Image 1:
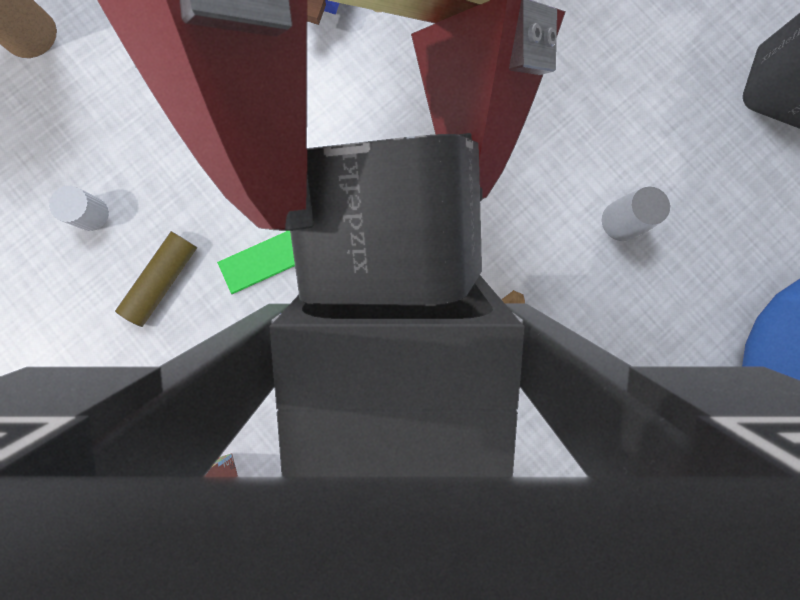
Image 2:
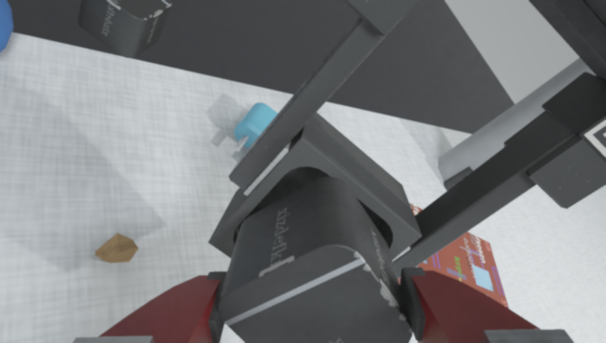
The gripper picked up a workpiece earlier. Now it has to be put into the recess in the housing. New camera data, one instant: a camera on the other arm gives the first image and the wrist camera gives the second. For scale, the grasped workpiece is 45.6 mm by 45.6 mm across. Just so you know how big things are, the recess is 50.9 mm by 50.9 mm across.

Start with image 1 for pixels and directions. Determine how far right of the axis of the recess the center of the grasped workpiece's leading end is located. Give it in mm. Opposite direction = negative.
-0.2
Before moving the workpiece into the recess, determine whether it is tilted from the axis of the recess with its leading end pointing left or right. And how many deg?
right, 4°
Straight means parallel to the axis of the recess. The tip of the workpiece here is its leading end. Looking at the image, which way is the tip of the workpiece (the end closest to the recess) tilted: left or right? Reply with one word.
right
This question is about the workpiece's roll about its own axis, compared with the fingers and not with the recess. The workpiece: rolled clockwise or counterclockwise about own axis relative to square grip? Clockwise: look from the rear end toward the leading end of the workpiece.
counterclockwise
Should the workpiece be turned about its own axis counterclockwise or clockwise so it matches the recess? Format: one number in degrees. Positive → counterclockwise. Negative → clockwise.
18
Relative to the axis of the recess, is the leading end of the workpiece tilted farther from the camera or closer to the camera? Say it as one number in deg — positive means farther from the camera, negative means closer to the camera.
0
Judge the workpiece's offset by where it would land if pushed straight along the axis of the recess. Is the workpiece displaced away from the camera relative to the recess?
No
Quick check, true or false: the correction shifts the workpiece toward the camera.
False
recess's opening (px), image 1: (397, 293)
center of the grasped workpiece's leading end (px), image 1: (397, 283)
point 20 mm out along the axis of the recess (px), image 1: (397, 226)
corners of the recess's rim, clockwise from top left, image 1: (326, 276), (469, 276), (501, 319), (292, 319)
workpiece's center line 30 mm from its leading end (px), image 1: (388, 177)
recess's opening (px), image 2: (311, 239)
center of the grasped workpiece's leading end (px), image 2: (315, 241)
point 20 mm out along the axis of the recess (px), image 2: (308, 273)
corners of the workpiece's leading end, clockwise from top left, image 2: (231, 225), (336, 167), (396, 257), (297, 302)
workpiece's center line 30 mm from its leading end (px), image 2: (316, 302)
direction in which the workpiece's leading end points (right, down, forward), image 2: [0.02, -0.45, 0.89]
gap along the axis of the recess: 3.7 mm
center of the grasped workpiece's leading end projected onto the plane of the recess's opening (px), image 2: (315, 236)
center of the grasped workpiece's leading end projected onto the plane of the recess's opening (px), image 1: (397, 295)
